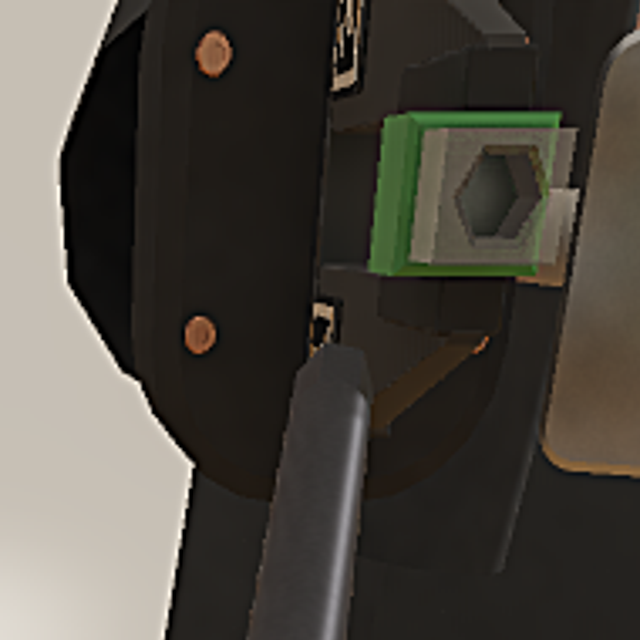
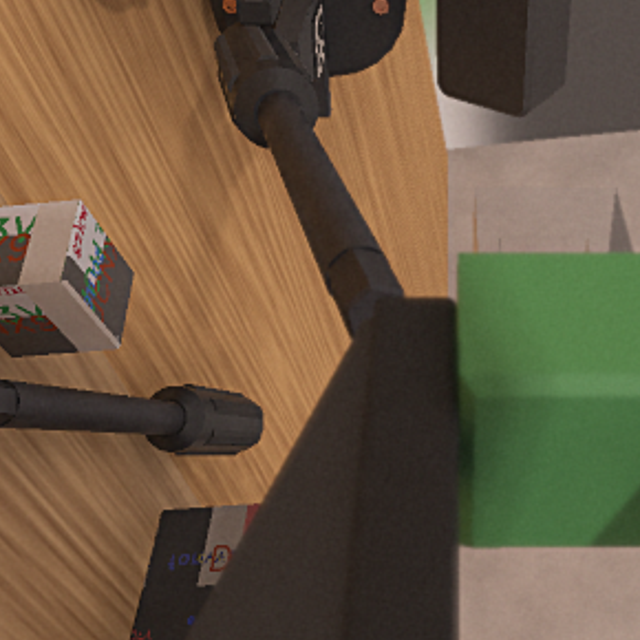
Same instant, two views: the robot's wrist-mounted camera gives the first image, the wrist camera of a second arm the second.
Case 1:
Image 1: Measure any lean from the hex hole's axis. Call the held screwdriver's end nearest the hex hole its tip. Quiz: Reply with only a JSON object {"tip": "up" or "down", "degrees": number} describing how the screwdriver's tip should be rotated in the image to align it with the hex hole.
{"tip": "down", "degrees": 16}
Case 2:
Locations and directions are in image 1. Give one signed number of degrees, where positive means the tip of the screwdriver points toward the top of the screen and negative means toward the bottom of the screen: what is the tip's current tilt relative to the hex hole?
16
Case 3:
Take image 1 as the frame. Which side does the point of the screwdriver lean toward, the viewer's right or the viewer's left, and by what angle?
The viewer's right, 12°
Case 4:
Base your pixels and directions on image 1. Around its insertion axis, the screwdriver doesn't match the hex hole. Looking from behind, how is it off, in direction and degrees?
Clockwise by 9°
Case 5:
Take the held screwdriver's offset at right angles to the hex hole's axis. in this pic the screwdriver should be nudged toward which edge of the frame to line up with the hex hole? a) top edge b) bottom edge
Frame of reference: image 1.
a
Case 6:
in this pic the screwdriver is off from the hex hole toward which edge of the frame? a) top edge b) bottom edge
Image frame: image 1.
b
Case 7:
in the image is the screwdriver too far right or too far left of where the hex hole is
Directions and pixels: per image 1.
too far left
